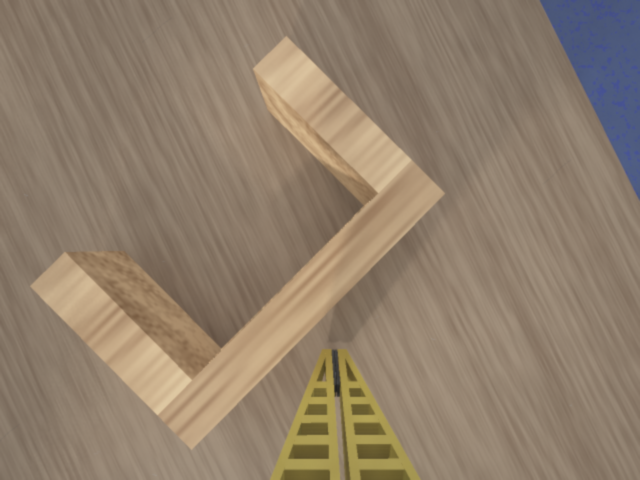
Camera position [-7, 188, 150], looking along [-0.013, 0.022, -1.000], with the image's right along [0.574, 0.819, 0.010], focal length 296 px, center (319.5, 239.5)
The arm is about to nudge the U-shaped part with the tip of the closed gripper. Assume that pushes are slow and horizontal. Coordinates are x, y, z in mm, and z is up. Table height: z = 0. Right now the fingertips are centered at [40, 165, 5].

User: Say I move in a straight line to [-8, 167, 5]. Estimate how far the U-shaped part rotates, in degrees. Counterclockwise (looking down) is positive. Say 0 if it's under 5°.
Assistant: 0

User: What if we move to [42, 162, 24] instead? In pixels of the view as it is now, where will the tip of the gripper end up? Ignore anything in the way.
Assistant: [332, 379]
